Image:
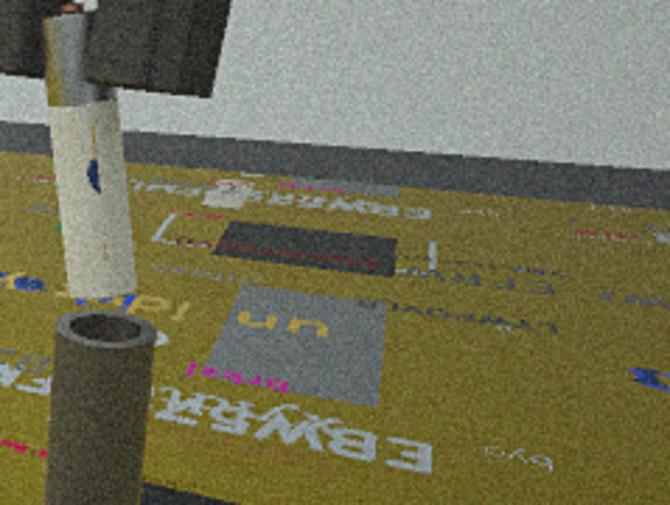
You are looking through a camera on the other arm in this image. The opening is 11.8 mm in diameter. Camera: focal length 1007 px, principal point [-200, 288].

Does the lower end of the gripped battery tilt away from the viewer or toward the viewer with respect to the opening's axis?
Toward
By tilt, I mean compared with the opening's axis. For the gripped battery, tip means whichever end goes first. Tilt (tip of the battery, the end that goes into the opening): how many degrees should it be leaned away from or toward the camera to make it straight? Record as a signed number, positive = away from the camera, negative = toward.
6°
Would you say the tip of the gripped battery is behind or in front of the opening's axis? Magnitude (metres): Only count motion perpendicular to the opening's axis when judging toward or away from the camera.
In front, 0.0041 m
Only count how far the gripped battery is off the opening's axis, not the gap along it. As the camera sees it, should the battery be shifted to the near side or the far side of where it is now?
the far side
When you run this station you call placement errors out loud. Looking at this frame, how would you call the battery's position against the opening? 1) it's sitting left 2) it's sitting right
1
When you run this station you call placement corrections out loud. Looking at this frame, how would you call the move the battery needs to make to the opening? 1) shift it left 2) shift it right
2
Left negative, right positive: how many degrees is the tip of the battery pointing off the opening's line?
10°
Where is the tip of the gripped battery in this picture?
[103, 292]
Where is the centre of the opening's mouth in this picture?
[105, 327]
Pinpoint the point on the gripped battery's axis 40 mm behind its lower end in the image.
[75, 39]
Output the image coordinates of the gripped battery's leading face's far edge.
[104, 284]
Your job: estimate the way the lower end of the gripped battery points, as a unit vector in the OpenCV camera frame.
[0.17, 0.96, 0.21]
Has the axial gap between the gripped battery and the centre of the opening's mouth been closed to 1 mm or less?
No
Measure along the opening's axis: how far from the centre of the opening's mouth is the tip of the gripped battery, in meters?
0.0079 m
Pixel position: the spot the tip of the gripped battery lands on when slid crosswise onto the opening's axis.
[108, 283]
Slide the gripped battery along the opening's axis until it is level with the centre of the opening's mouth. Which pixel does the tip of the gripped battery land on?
[99, 336]
